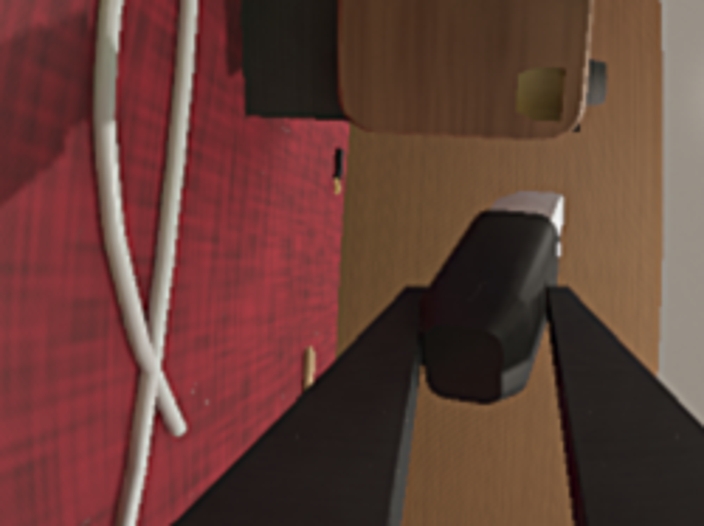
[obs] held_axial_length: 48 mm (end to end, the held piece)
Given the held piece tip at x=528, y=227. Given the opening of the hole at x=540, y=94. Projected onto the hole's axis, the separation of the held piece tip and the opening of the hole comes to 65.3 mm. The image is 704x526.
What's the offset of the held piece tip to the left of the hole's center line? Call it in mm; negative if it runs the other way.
9

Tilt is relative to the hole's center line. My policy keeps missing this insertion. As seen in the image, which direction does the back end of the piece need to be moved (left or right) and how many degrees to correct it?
Right, 13 degrees

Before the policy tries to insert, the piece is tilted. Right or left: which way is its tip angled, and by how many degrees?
Right, 13 degrees

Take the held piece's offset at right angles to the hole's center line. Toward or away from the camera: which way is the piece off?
Away from the camera

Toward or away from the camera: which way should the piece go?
Toward the camera

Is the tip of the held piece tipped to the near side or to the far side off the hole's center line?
far side

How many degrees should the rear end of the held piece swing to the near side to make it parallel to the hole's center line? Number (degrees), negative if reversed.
-4

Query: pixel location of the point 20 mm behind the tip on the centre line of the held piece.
x=506, y=273

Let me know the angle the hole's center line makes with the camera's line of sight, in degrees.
15

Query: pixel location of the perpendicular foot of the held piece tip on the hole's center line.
x=565, y=180

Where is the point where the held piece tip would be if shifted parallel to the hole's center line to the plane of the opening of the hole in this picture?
x=515, y=127
